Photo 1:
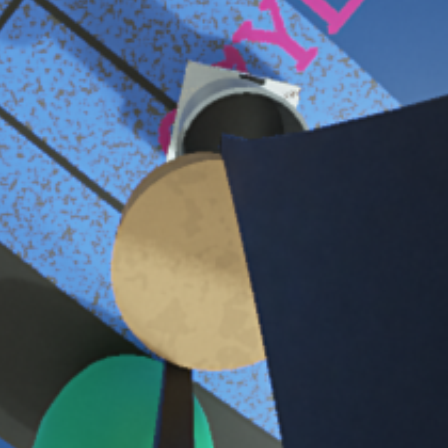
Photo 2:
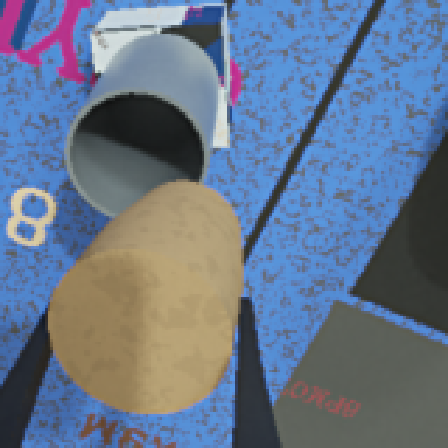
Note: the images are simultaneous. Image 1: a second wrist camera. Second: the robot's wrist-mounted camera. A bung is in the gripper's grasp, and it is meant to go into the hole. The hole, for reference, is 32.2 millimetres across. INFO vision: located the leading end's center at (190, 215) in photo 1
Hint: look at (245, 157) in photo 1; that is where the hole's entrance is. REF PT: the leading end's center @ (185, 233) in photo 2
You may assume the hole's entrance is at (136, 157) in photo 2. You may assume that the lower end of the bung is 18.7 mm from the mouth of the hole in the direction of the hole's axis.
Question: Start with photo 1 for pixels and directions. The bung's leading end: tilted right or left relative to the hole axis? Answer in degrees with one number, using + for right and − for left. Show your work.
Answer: Leading end at (190, 215)
30 mm back along its center line: (208, 246)
If it were straight, that would be at (190, 258)
The difference has a component of 17.5 px right
At about 5.73 px/mm, that's 17.5 / 5.73 = 3.1 mm
Its tail end leans asin(3.1 / 30) = 6° that way, so its leading end points left
Answer: -6

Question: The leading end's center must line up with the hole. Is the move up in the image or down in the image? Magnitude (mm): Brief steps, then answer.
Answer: Leading end at (190, 215), hole at (245, 157)
Gap along the axis ≈ 18.7 mm
Pushed straight in, it lands at (190, 196)
Its miss has a component of 38.9 px down in the image
Scale that way ≈ 3.99 px/mm
Offset = 38.9 / 3.99 = 9.7 mm
Answer: up, 9.7 mm

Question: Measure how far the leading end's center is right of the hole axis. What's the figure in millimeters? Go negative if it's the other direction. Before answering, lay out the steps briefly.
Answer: Leading end at (190, 215), hole at (245, 157)
Gap along the axis ≈ 18.7 mm
Pushed straight in, it lands at (190, 196)
Its miss has a component of 55.1 px left
Scale that way ≈ 4.06 px/mm
Offset = 55.1 / 4.06 = 13.6 mm
Answer: -13.6

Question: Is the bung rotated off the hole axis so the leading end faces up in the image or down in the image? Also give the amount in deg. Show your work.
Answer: Leading end at (190, 215)
30 mm back along its center line: (208, 246)
If it were straight, that would be at (190, 258)
The difference has a component of 12.3 px up in the image
At about 5.44 px/mm, that's 12.3 / 5.44 = 2.3 mm
Its tail end leans asin(2.3 / 30) = 4° that way, so its leading end points down in the image
Answer: down, 4°
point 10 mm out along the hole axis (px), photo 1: (249, 164)
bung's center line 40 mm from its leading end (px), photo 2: (145, 320)
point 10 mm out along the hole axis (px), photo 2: (130, 174)
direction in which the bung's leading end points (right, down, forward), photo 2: [0.08, -0.49, 0.87]
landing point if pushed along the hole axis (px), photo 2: (192, 197)
